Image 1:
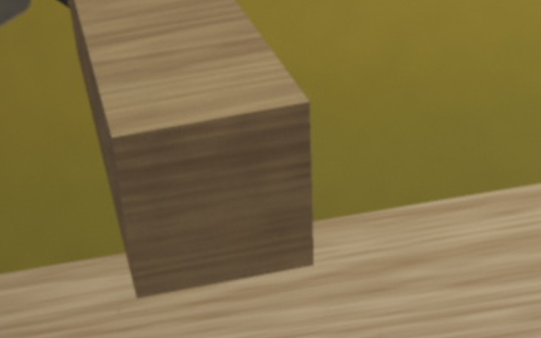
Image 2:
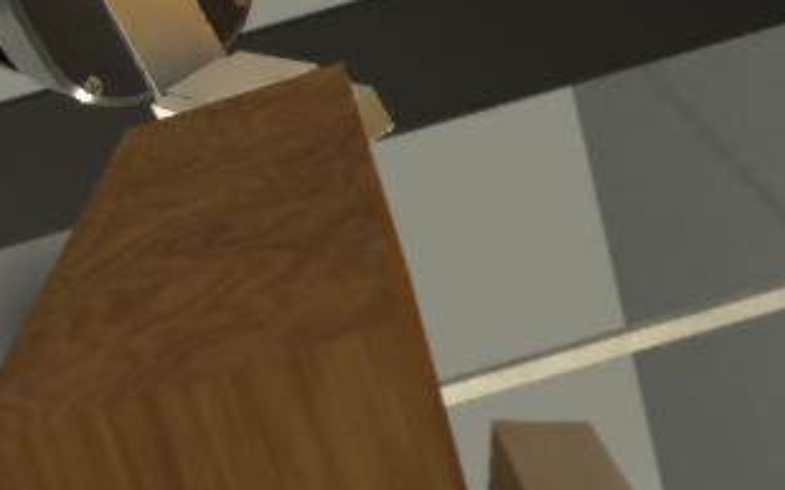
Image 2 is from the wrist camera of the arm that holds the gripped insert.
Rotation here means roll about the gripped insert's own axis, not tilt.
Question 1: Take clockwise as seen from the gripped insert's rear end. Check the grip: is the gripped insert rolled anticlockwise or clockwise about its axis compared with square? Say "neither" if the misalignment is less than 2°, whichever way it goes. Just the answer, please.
Anticlockwise
